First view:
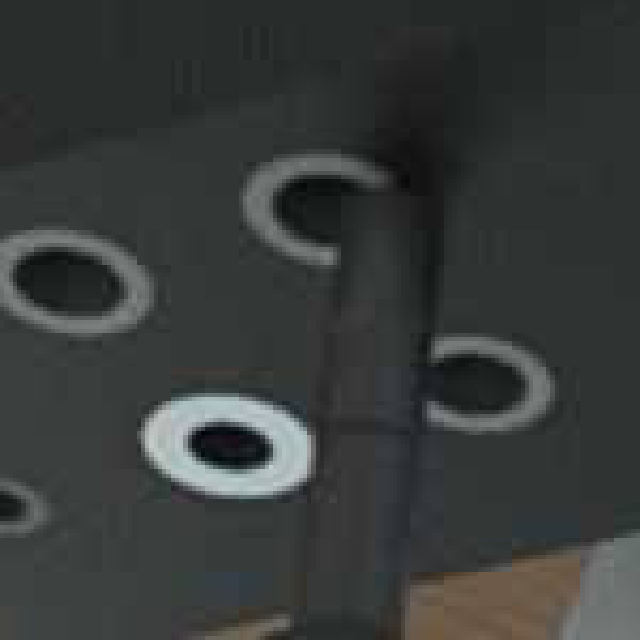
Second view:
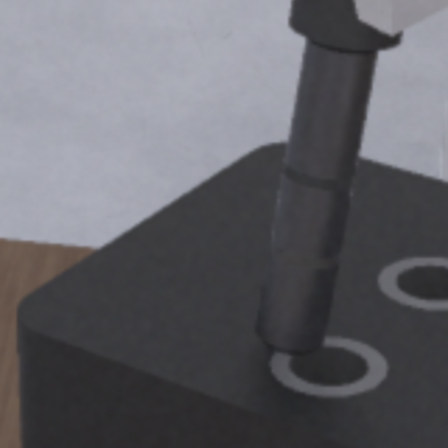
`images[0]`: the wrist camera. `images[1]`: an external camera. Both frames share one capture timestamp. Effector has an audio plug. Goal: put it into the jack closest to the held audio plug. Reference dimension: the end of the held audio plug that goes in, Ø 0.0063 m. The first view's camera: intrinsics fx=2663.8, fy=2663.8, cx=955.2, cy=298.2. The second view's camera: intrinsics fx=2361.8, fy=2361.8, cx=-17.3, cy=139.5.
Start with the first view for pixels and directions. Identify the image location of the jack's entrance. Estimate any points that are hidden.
(329, 210)

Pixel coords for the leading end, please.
(396, 203)

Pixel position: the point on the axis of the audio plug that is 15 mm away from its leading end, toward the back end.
(371, 420)

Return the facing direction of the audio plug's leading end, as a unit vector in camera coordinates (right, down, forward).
[-0.01, -0.87, 0.50]

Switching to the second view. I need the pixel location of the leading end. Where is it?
(288, 344)

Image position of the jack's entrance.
(328, 366)

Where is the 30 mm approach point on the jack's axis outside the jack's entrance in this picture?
(338, 57)

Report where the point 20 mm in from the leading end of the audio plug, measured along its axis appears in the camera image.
(325, 139)

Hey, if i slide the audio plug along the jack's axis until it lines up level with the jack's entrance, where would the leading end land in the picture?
(288, 349)

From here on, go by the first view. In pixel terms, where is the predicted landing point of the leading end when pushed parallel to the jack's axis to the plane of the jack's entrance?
(397, 197)

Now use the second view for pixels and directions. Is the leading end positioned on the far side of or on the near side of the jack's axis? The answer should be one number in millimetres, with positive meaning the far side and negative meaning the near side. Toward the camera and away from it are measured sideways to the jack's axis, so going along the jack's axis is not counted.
2.7

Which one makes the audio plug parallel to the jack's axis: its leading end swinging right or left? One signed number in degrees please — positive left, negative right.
-8

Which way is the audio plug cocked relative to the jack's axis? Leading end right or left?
left

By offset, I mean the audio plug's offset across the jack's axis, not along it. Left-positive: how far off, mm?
3.7 mm

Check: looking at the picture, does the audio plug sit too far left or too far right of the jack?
Too far left

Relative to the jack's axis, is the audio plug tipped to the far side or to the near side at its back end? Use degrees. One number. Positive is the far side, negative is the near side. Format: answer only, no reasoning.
5

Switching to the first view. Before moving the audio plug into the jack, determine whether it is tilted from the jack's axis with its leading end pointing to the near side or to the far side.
near side

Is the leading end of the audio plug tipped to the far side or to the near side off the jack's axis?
near side
